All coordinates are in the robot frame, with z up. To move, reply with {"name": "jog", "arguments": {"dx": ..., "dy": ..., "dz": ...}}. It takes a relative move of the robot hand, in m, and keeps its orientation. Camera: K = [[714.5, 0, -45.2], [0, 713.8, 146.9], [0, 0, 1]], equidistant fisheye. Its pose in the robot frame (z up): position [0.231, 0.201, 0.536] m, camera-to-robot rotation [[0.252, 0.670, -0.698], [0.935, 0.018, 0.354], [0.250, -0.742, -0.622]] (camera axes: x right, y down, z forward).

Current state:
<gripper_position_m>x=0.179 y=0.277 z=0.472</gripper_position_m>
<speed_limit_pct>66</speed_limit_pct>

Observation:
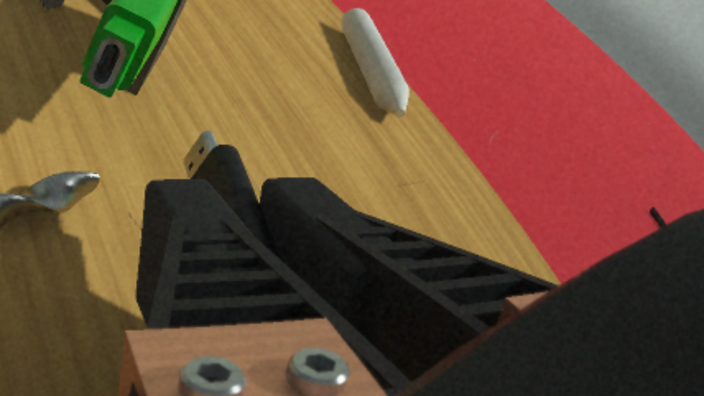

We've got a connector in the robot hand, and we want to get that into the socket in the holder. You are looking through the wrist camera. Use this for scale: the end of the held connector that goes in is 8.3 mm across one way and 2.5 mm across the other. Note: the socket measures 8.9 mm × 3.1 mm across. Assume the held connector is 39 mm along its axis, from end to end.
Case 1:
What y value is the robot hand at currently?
0.277 m
